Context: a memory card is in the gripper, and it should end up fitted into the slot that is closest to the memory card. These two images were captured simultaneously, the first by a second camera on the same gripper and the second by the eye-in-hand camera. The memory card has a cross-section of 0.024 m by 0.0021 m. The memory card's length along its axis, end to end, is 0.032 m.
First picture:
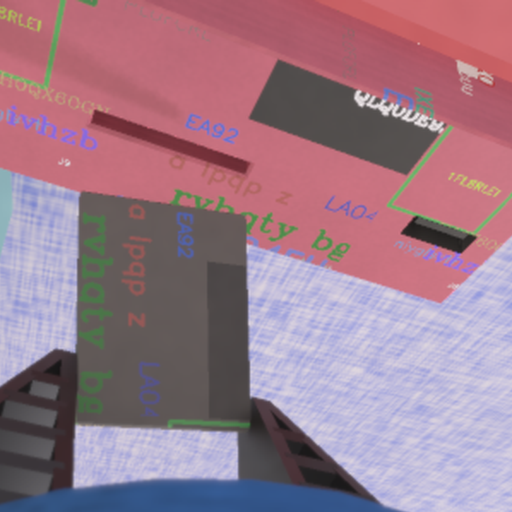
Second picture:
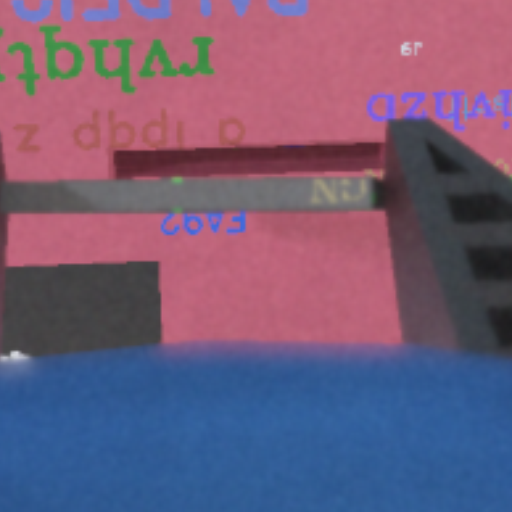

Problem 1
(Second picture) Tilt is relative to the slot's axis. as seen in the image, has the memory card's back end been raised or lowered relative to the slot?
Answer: it's been raised.

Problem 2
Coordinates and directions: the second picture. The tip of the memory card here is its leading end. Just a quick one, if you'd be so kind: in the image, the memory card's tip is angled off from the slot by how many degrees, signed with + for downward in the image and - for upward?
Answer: +16°

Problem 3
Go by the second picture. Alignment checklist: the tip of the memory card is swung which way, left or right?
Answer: right
